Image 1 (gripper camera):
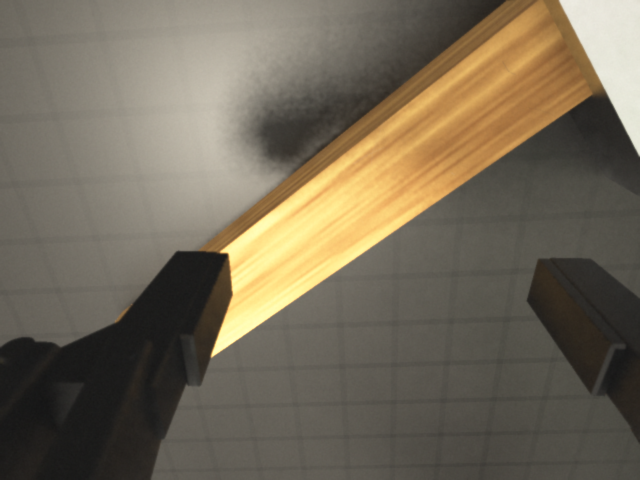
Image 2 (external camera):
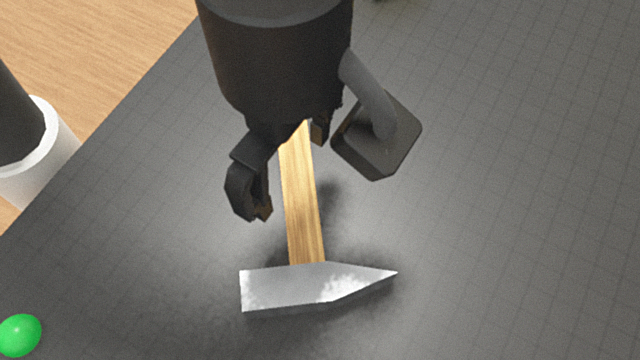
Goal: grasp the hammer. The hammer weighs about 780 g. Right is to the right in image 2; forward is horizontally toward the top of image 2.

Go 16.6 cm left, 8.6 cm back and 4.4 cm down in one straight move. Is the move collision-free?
Yes
